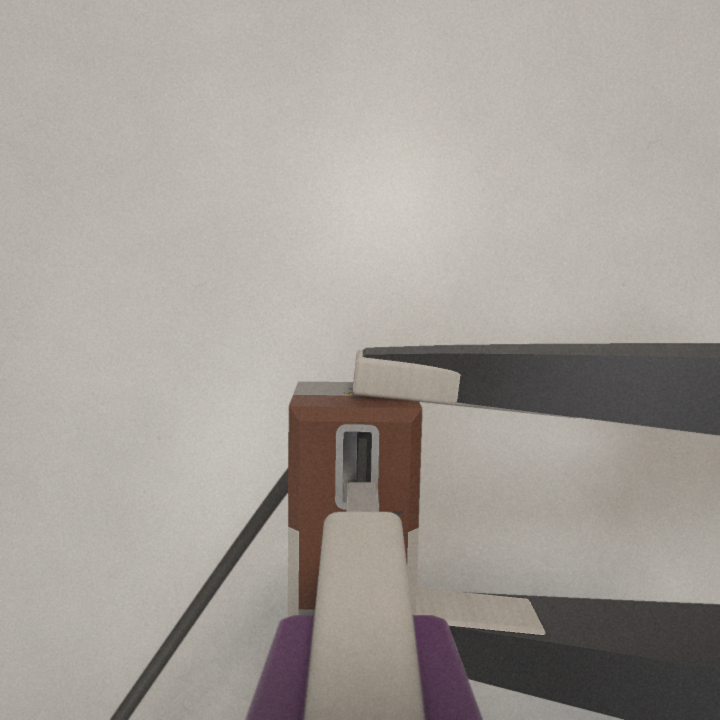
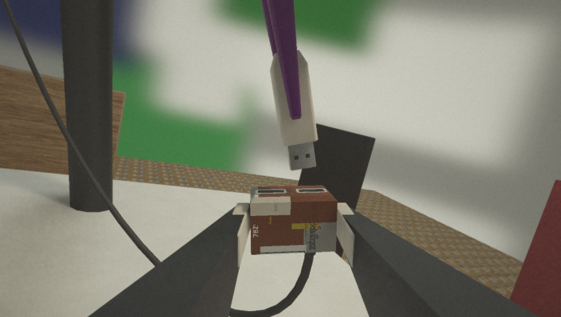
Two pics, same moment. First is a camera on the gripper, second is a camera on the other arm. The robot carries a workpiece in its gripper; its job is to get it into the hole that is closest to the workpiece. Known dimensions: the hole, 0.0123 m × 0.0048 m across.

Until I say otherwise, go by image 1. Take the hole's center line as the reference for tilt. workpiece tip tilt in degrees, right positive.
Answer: 2.0

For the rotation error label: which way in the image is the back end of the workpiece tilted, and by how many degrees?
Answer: Left, 2.0°

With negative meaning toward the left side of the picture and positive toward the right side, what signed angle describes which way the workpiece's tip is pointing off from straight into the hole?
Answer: +2.0°

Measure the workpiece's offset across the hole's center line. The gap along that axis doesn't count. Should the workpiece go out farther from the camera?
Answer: No

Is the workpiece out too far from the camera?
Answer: Yes

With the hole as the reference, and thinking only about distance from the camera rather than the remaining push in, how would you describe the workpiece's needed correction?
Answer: Closer to the camera

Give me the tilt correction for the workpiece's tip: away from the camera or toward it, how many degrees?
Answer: Away from the camera, 8.6°

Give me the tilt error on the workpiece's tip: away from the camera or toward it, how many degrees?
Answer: Toward the camera, 8.6°
